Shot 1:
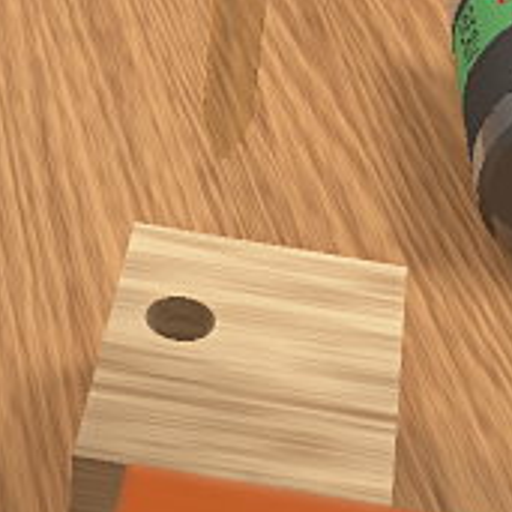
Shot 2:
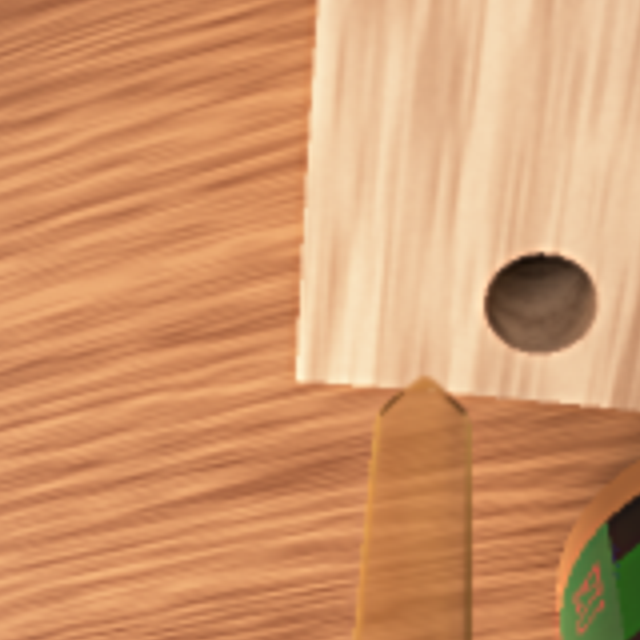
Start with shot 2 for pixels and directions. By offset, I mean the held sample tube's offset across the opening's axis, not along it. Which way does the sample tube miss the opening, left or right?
left
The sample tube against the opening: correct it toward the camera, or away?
away
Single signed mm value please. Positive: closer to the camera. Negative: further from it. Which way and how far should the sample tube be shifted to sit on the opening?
-5
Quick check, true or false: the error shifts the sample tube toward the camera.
True
